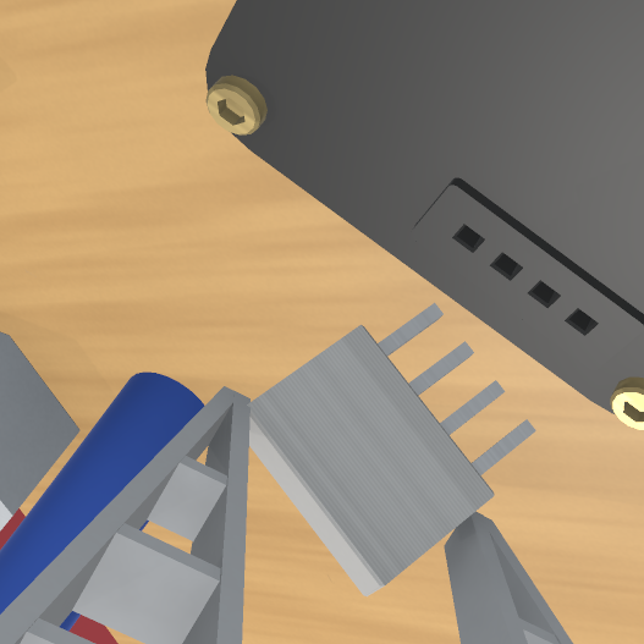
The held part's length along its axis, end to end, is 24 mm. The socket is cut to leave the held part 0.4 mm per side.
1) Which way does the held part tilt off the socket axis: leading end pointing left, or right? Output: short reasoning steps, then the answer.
Leading end at [482, 368]
20 mm back along its center line: [337, 479]
If it were straight, that would be at [403, 511]
The difference has a component of 74.6 px left
At about 10.48 px/mm, that's 74.6 / 10.48 = 7.1 mm
Its rear end leans asin(7.1 / 20) = 21° that way, so its leading end points right
Answer: Right
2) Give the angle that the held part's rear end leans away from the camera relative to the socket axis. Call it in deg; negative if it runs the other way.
10
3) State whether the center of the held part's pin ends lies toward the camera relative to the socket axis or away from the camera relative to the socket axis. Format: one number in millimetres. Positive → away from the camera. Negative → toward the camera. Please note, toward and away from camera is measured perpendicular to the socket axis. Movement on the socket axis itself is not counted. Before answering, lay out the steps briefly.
Leading end at [482, 368], socket at [525, 280]
Gap along the axis ≈ 12.2 mm
Pushed straight in, it lands at [524, 293]
Its miss has a component of 11.8 px away from the camera
Scale that way ≈ 6.37 px/mm
Offset = 11.8 / 6.37 = 1.9 mm
Answer: 1.9
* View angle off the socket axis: 46°
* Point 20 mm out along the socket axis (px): [453, 408]
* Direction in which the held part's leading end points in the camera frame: [0.74, -0.52, 0.44]
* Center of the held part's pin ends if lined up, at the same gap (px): [483, 355]
